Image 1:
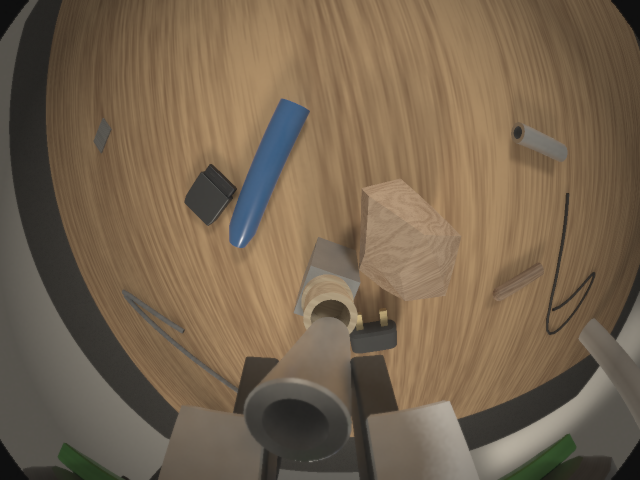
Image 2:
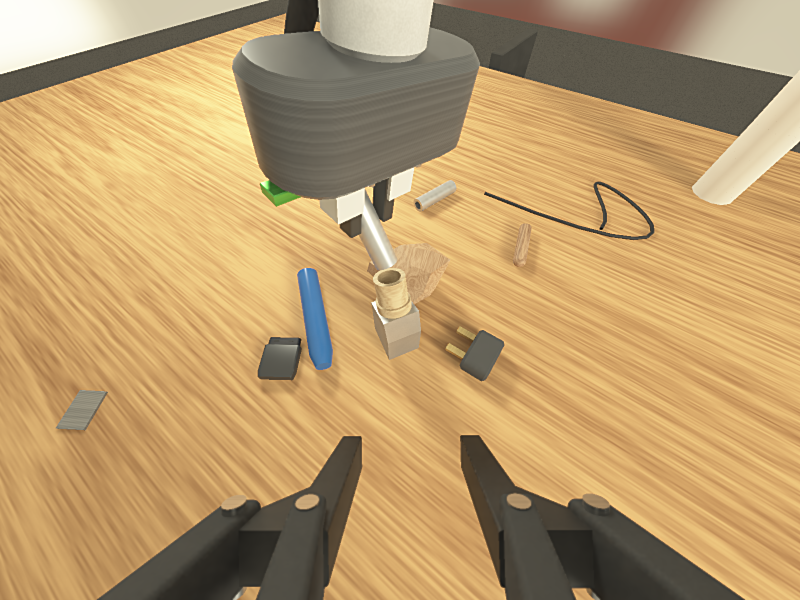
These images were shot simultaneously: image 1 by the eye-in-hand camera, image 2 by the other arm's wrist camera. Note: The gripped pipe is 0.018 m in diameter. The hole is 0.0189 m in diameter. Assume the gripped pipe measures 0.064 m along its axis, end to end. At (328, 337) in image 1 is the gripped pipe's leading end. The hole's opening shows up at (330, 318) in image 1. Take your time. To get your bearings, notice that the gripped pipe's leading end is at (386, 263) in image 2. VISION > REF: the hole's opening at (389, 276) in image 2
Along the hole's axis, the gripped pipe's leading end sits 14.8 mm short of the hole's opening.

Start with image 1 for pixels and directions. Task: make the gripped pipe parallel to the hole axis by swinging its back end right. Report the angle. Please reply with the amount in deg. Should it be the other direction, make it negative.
6
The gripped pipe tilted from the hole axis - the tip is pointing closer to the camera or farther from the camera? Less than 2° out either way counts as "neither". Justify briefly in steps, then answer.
Tip at (328, 337)
50 mm back along its center line: (308, 390)
If it were straight, that would be at (341, 428)
The difference has a component of 36.7 px closer to the camera
At about 2.93 px/mm, that's 36.7 / 2.93 = 12.5 mm
Its back end leans asin(12.5 / 50) = 14° that way, so its tip points farther from the camera
=> farther
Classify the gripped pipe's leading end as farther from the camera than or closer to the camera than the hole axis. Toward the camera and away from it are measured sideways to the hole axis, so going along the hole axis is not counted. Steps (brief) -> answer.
Image 1: tip at (328, 337), hole at (330, 318)
Image 2: tip at (386, 263), hole at (389, 276)
Let g be the gap along the axis, d the offset away from image 1's camera, and s the offset to the right in image 1
s ≈ -2.5 mm
In image 1 it looks 7.9 mm out along the axis: 0.39 g + 0.92 d + 0.03 s = 7.9
In image 2 it looks 10.3 mm out along the axis: 0.83 g - 0.4 d + 0.39 s = 10.3
Solving: g = 14.7 mm, d = 2.4 mm
=> farther
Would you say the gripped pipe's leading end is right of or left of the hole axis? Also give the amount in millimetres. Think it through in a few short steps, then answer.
Tip at (328, 337), hole at (330, 318)
Gap along the axis ≈ 14.8 mm
Pushed straight in, it lands at (326, 323)
Its miss has a component of 5.3 px left
Scale that way ≈ 2.11 px/mm
Offset = 5.3 / 2.11 = 2.5 mm
=> left, 2.5 mm
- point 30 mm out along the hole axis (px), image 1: (336, 349)
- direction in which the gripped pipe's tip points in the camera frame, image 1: [0.11, 0.17, 0.98]
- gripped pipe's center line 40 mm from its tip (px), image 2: (362, 214)
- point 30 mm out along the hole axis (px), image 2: (383, 243)
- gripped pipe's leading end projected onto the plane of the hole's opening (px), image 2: (389, 279)
